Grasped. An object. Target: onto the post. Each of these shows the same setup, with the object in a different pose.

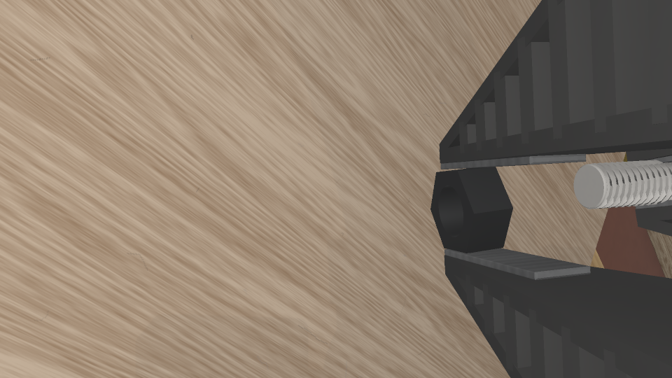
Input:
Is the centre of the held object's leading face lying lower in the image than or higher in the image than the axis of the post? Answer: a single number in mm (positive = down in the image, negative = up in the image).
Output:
2.7
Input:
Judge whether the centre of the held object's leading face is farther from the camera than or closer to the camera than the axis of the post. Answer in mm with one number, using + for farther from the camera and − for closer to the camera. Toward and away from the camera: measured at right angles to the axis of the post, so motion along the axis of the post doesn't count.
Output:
1.6
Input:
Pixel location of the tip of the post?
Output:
(588, 186)
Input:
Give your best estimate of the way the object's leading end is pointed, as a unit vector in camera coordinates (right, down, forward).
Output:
[0.96, -0.12, 0.26]

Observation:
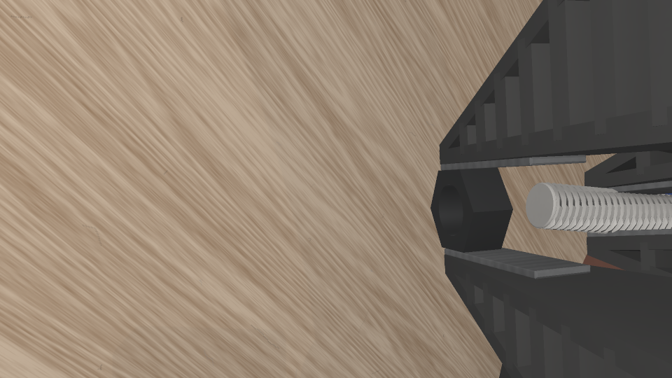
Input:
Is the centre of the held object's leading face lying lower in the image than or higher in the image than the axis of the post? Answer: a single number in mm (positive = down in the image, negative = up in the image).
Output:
1.3
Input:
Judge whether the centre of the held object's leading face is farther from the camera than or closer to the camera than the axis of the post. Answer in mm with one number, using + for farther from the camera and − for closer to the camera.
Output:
0.9
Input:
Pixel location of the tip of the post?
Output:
(539, 205)
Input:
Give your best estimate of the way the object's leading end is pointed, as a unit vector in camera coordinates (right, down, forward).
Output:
[0.96, -0.05, 0.26]

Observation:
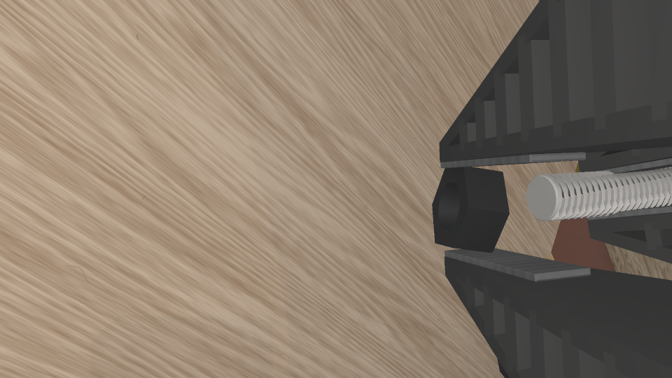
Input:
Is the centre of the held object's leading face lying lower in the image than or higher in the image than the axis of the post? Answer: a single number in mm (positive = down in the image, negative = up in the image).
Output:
1.9
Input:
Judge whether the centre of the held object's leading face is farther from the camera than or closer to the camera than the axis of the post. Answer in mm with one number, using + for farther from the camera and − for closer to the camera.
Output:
1.9
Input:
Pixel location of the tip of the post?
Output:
(540, 198)
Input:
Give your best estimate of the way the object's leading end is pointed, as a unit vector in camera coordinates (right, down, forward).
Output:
[0.97, 0.14, 0.19]

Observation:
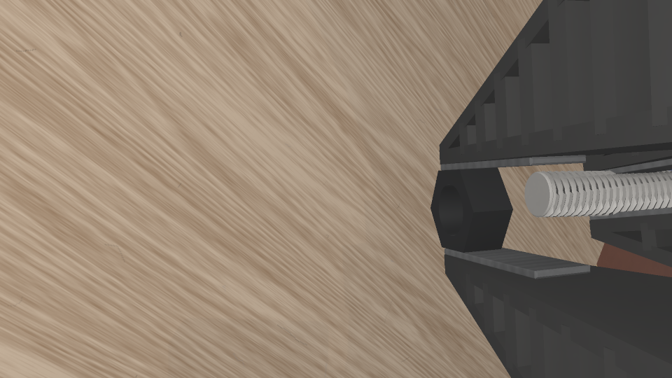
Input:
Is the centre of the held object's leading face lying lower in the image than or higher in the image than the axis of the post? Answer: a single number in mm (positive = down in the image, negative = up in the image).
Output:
2.5
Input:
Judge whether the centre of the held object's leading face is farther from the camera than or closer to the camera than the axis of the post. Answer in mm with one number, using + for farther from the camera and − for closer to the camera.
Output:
-0.6
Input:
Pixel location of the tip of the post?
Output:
(536, 194)
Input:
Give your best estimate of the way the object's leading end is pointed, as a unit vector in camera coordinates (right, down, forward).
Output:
[0.96, -0.05, 0.26]

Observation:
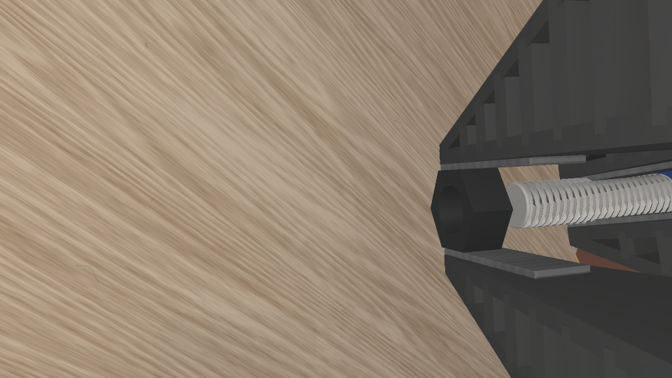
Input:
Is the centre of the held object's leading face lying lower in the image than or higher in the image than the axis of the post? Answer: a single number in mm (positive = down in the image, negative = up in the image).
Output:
0.0
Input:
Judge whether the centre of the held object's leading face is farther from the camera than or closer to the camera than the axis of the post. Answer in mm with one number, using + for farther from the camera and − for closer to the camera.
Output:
0.0
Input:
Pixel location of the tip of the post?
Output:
(513, 205)
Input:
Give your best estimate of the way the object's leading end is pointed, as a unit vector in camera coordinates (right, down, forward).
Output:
[0.96, -0.05, 0.26]

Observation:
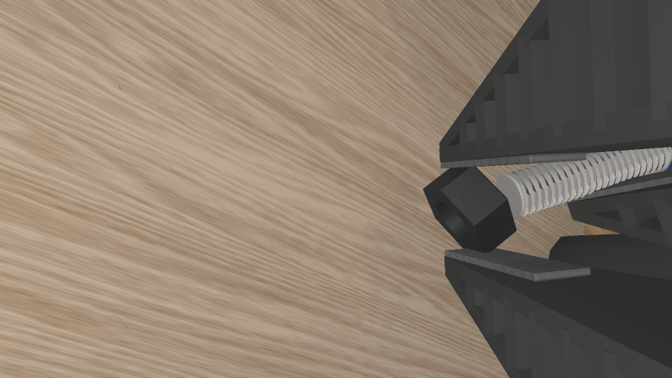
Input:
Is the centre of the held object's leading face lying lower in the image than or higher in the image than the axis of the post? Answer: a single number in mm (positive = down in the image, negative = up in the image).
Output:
-1.5
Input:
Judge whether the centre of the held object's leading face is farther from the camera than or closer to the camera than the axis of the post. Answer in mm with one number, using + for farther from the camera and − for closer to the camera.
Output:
-0.3
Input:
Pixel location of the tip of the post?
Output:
(508, 196)
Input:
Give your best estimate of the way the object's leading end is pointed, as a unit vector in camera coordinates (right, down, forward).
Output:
[0.79, -0.59, 0.16]

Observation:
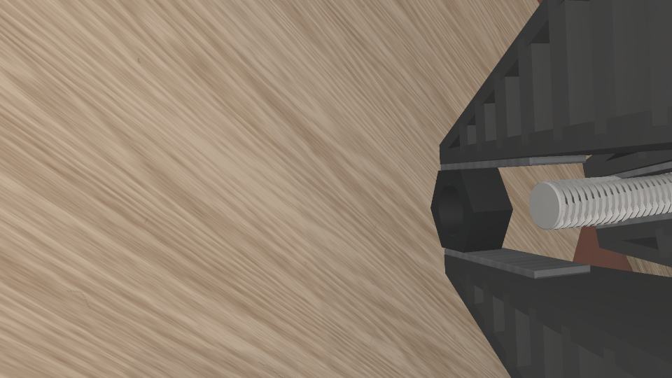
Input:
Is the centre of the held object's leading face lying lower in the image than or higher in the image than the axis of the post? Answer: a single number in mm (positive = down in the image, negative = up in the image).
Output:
-0.6
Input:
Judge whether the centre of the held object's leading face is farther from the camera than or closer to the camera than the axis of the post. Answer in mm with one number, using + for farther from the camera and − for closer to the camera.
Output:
6.4
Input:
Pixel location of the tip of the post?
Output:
(543, 205)
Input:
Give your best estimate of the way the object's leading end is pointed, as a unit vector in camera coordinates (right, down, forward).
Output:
[0.96, -0.05, 0.26]

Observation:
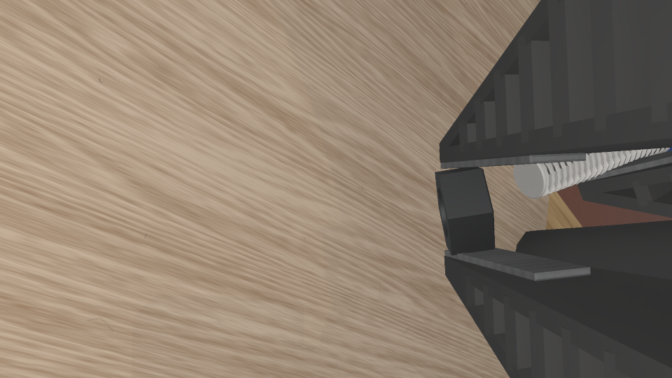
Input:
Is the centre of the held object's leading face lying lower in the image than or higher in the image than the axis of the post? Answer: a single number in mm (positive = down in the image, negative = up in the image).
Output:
2.6
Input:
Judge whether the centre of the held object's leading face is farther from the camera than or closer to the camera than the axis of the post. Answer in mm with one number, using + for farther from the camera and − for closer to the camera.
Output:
-1.0
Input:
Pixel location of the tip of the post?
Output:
(528, 177)
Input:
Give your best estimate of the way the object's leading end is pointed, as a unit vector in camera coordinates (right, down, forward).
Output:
[0.98, -0.16, -0.11]
